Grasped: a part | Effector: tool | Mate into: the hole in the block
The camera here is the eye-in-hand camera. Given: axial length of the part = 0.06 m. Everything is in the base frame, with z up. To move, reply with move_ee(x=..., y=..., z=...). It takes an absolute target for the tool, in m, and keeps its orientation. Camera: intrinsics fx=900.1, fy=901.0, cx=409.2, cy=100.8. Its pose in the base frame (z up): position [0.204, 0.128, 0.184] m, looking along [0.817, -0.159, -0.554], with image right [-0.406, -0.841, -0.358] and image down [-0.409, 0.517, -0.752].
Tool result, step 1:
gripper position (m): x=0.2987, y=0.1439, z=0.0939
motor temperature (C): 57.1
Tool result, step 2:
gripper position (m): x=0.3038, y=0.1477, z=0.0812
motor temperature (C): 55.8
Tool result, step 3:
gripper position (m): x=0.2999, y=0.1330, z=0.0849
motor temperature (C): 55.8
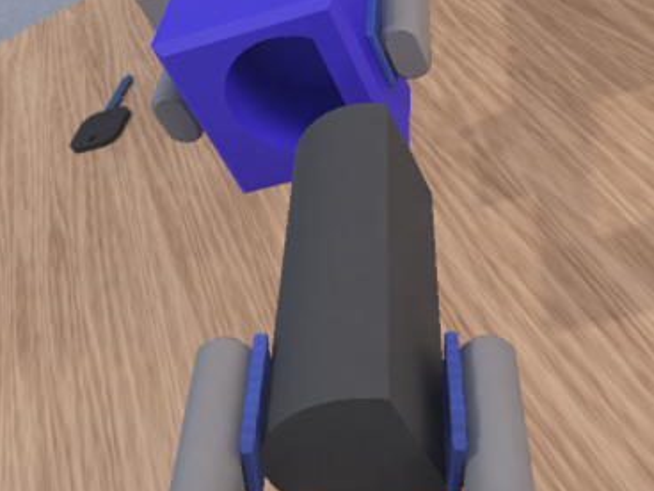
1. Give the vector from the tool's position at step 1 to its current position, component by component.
x=0.0012, y=-0.0109, z=-0.0090

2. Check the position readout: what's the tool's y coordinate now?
0.1330 m
